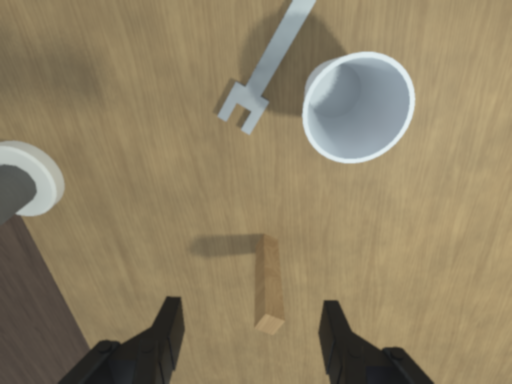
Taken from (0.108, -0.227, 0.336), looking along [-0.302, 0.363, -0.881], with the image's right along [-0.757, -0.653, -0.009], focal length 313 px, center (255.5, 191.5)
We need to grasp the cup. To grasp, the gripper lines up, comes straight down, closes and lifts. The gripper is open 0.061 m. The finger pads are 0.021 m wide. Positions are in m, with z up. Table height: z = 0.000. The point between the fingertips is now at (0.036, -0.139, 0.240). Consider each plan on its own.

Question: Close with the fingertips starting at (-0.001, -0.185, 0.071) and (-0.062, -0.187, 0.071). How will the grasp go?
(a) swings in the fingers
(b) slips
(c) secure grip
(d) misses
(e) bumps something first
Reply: e

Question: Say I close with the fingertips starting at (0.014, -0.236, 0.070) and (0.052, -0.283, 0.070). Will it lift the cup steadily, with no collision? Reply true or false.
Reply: true

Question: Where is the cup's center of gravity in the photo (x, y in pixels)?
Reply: (343, 99)
